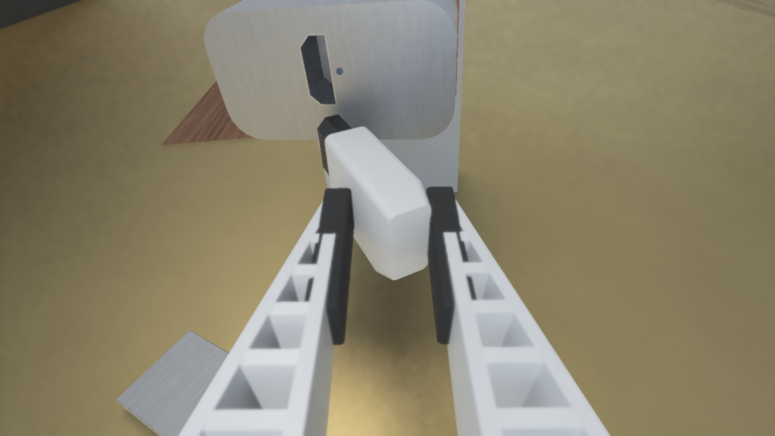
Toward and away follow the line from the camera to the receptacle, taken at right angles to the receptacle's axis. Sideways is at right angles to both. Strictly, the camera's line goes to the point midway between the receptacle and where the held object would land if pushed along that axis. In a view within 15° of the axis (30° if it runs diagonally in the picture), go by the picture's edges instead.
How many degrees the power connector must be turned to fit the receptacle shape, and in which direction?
3° counterclockwise
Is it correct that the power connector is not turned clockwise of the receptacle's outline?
No
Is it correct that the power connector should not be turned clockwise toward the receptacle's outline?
Yes
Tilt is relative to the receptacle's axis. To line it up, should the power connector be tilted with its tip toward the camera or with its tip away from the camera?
Tilt it 22° with its tip toward the camera.
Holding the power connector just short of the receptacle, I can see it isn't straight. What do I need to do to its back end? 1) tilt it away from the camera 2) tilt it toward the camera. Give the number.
1
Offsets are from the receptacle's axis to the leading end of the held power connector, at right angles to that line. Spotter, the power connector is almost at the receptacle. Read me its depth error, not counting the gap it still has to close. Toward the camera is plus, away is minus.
-15.7 mm
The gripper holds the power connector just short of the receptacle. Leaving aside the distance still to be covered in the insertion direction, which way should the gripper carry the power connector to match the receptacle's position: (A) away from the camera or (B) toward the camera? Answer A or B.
B
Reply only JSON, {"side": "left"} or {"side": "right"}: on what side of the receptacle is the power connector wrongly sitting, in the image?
{"side": "right"}
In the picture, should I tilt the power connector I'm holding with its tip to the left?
No
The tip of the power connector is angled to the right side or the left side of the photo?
It is angled to the left side.
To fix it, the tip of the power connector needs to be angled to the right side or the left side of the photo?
It needs to be angled to the right side.
